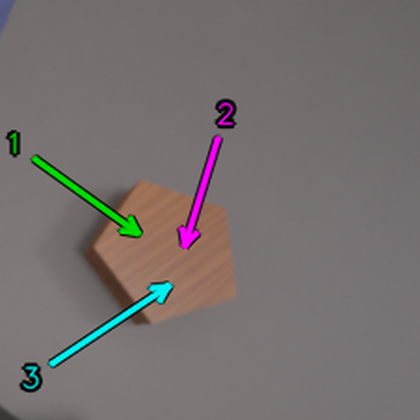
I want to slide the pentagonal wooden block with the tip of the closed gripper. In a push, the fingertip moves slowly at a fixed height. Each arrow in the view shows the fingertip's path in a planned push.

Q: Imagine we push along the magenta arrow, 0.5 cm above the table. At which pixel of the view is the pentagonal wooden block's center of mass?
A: (160, 253)

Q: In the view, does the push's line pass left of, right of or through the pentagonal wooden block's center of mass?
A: Right of it

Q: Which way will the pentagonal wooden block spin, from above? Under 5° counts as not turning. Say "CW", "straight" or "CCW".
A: CW
